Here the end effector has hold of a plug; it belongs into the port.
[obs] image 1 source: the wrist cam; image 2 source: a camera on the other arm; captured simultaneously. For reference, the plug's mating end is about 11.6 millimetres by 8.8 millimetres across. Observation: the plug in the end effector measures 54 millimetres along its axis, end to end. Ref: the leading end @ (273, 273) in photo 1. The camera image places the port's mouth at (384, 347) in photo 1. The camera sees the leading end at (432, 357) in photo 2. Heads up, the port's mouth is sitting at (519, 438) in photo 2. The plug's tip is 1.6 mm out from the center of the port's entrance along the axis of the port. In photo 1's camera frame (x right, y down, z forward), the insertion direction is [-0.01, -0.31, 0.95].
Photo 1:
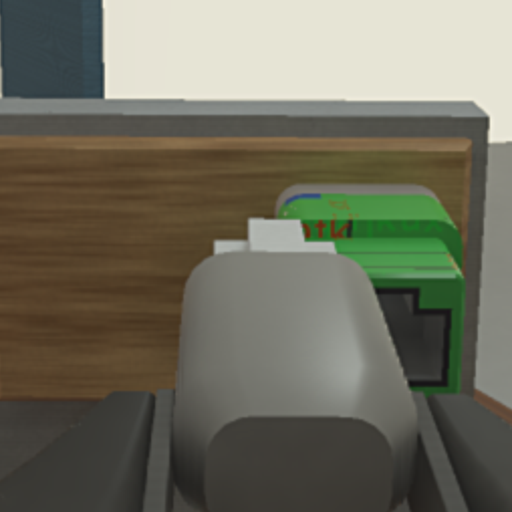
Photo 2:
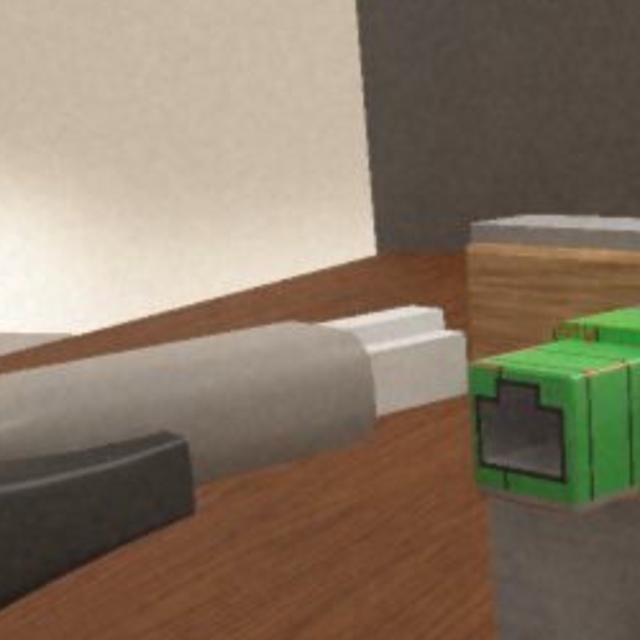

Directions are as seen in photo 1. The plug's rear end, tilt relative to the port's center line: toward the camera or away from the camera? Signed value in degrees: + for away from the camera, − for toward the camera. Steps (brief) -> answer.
If it were straight, the plug would be seen about 14° from end-on
It's seen about 14° from end-on
Its rear end leans 14 - 14 = 0°
Final answer: 0
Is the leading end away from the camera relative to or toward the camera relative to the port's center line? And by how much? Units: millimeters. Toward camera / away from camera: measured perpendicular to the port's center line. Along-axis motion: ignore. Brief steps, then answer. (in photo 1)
Photo 1: leading end at (273, 273), port at (384, 347)
Photo 2: leading end at (432, 357), port at (519, 438)
Let g be the gap along the axis, d the offset away from photo 1's camera, and s the offset to the right in photo 1
s ≈ -9.0 mm
In photo 1 it looks -10.4 mm out along the axis: 0.31 g + 0.95 d + 0.09 s = -10.4
In photo 2 it looks 6.8 mm out along the axis: 0.72 g + 0.06 d - 0.69 s = 6.8
Solving: g = 1.7 mm, d = -10.7 mm
Final answer: 10.7 mm toward
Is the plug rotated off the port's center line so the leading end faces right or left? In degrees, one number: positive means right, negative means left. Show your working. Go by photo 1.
Leading end at (273, 273)
50 mm back along its center line: (295, 454)
If it were straight, that would be at (295, 454)
The difference has a component of 0.0 px left
At about 14.62 px/mm, that's 0.0 / 14.62 = 0.0 mm
Its rear end leans asin(0.0 / 50) = 0° that way
Final answer: 0
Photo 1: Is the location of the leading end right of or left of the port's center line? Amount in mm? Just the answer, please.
9.0 mm left
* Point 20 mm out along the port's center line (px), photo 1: (406, 413)
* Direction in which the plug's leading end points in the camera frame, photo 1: [-0.01, -0.31, 0.95]
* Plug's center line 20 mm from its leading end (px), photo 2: (287, 389)
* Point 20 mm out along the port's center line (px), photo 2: (379, 479)
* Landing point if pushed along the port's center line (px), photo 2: (442, 354)
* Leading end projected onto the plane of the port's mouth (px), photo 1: (272, 269)
